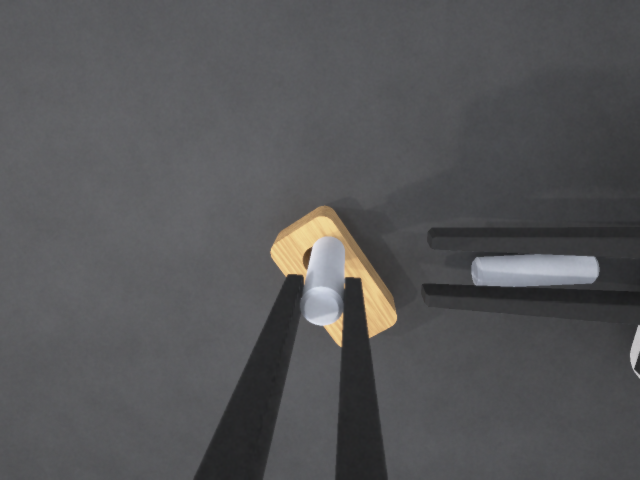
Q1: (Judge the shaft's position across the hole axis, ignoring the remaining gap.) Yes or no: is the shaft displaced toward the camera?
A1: Yes

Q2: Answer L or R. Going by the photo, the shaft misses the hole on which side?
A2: R

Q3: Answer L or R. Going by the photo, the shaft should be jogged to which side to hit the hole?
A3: L
